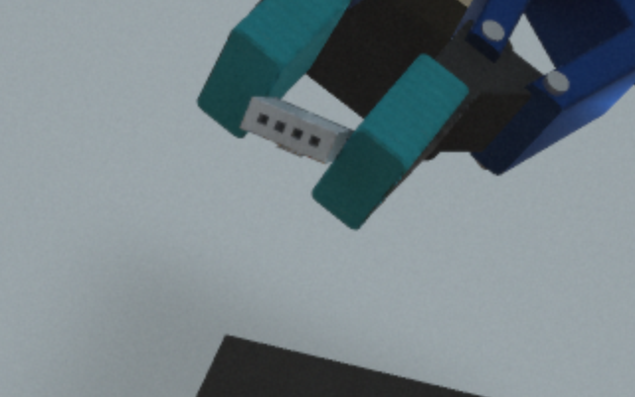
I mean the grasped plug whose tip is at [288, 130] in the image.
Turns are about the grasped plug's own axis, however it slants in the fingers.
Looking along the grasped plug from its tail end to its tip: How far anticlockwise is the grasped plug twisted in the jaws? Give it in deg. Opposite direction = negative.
-15
